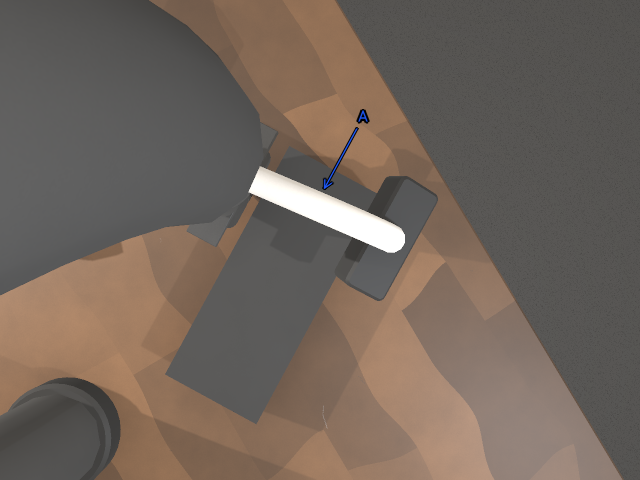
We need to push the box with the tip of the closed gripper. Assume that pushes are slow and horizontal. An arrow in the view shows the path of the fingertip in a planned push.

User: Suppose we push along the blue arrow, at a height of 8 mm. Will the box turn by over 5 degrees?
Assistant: No.

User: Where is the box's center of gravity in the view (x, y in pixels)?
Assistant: (274, 283)
